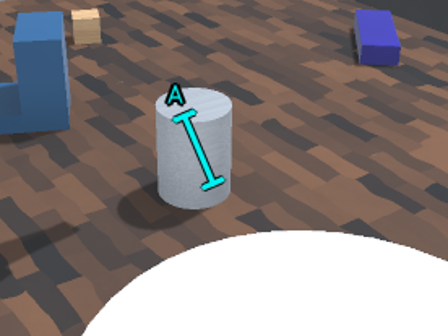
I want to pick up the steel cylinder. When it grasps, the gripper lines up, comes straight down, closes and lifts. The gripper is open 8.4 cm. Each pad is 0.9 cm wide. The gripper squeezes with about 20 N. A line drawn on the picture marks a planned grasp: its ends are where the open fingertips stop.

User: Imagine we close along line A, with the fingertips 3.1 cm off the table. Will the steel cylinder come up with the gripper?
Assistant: Yes.
